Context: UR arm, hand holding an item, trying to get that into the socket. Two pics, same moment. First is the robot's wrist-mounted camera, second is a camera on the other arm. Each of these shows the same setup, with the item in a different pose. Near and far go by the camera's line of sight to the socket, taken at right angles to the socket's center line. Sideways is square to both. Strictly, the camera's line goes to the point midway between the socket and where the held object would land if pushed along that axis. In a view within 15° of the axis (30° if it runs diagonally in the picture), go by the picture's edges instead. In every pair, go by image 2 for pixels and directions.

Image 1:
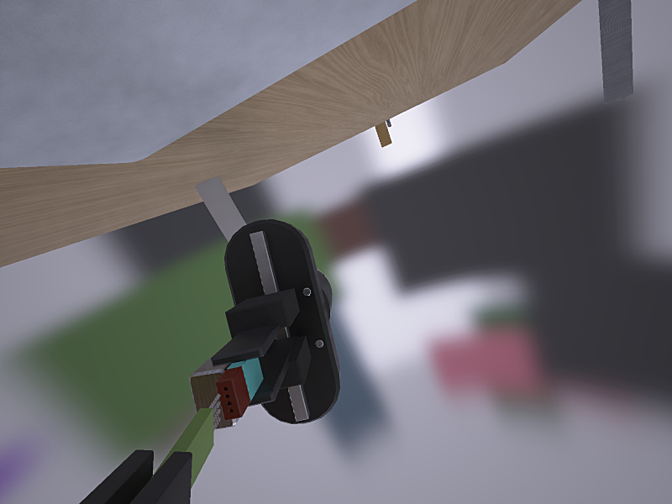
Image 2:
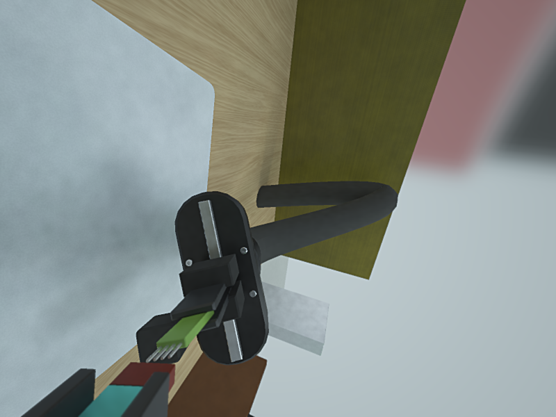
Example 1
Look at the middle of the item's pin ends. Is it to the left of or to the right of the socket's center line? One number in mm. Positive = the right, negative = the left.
-1

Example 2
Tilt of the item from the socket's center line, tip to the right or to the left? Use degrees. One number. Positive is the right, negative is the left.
-5

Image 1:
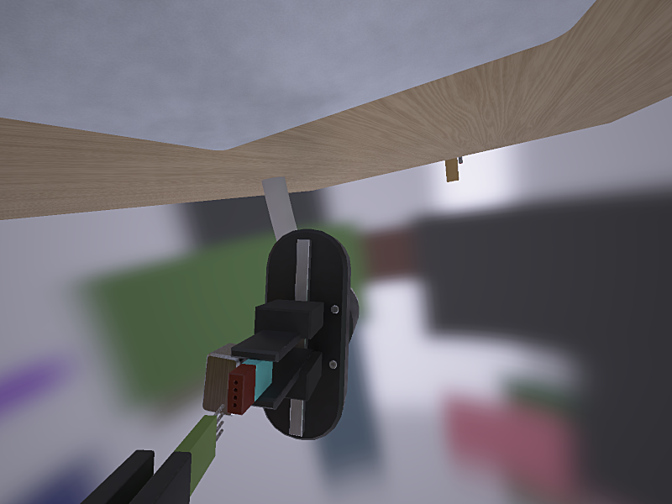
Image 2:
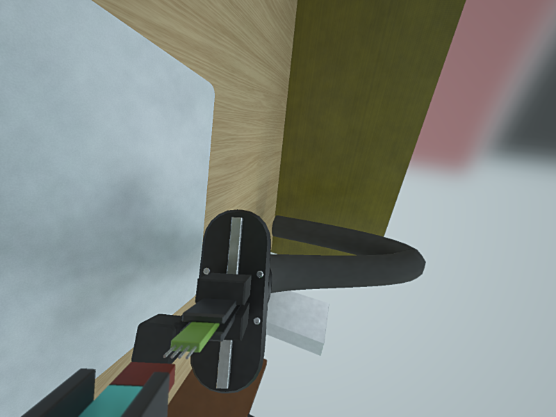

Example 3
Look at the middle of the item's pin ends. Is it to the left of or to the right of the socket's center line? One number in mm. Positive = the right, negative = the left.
3

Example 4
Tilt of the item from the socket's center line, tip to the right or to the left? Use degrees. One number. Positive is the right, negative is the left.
-6

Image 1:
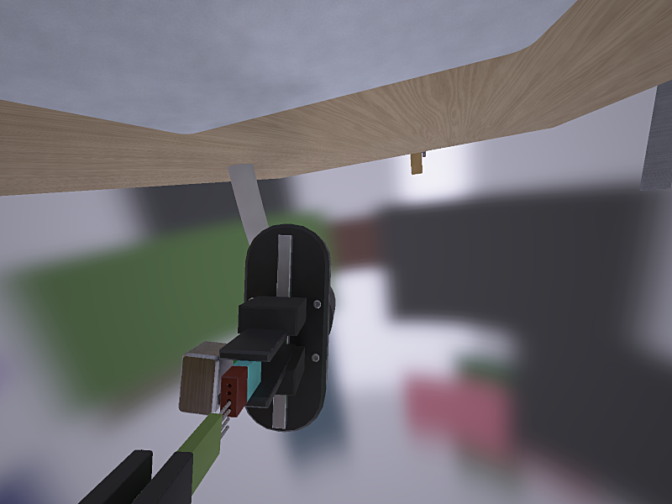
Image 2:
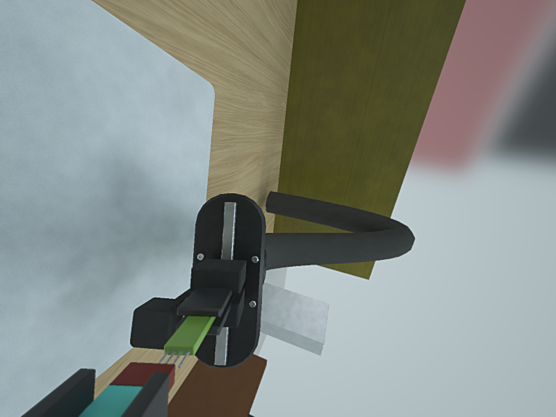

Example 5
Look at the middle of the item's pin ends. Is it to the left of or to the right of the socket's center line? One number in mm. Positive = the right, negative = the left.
3

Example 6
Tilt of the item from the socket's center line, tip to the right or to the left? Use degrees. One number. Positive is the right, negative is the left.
0

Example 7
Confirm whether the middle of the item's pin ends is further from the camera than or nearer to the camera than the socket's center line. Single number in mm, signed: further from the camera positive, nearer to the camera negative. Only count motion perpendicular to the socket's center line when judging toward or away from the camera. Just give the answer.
2
